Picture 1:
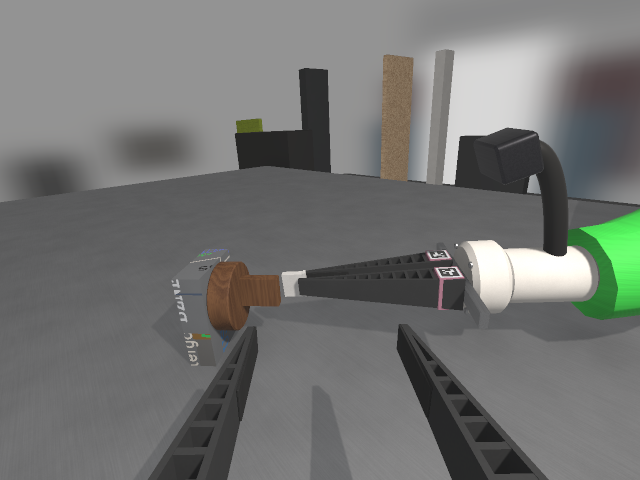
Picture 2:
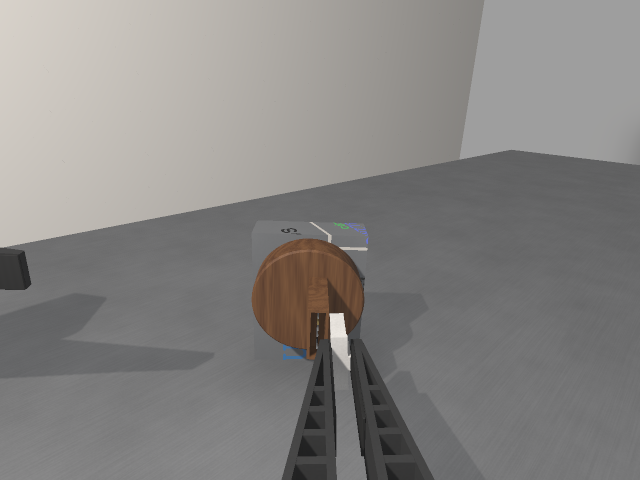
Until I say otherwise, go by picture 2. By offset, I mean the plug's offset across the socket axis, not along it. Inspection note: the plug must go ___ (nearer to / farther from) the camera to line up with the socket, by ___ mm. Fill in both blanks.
Farther from, 1.0 mm
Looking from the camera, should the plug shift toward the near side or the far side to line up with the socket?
Far side
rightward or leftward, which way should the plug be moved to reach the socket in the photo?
leftward
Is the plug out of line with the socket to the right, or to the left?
right
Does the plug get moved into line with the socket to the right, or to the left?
left
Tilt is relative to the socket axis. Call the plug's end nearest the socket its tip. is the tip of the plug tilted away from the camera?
yes
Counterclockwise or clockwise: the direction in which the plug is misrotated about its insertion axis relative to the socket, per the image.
counterclockwise
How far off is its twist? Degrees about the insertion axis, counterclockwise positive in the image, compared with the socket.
+4
